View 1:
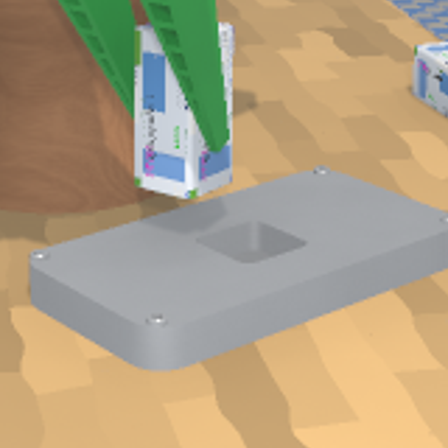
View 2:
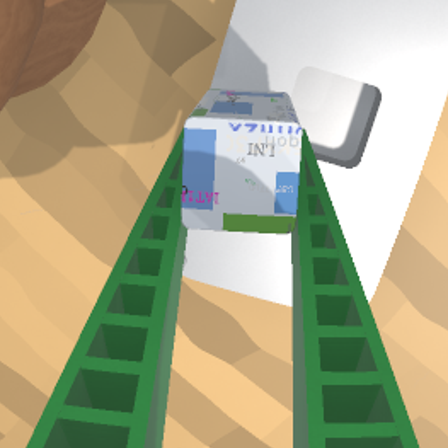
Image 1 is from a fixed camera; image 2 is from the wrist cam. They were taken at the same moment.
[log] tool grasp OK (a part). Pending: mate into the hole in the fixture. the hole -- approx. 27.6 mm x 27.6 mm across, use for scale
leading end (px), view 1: (183, 183)
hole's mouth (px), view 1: (251, 241)
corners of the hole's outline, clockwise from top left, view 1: (191, 239), (255, 219), (312, 243), (246, 265)
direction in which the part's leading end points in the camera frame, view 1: [0.00, 0.99, 0.16]
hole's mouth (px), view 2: (330, 118)
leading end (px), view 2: (246, 131)
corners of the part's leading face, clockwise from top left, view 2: (206, 87), (290, 92), (285, 174), (203, 169)
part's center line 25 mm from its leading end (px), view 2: (244, 149)
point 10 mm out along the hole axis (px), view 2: (333, 124)
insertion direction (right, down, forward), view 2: [0.01, -0.13, 0.99]
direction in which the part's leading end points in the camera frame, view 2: [0.02, -0.10, 0.99]
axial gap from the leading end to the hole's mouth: 14.9 mm
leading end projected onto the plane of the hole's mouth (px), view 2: (247, 121)
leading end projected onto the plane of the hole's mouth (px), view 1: (183, 226)

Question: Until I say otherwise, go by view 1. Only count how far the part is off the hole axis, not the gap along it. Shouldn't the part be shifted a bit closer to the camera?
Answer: Yes

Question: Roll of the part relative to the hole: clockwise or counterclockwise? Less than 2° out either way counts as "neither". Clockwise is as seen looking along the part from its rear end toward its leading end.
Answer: counterclockwise

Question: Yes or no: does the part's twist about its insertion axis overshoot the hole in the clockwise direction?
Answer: No
